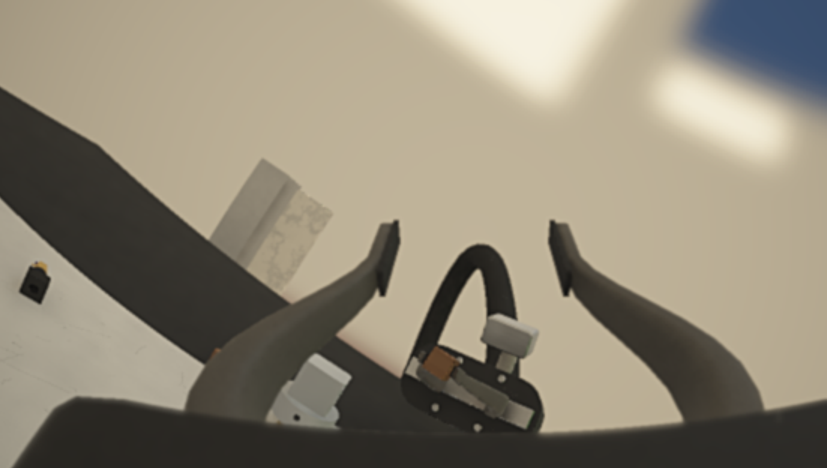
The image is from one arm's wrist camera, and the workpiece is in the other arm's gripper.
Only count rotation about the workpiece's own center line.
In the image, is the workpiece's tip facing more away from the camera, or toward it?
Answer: toward
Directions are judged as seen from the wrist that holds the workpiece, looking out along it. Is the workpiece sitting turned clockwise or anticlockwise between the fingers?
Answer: anticlockwise
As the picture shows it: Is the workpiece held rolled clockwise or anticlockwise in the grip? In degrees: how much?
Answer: 9° clockwise
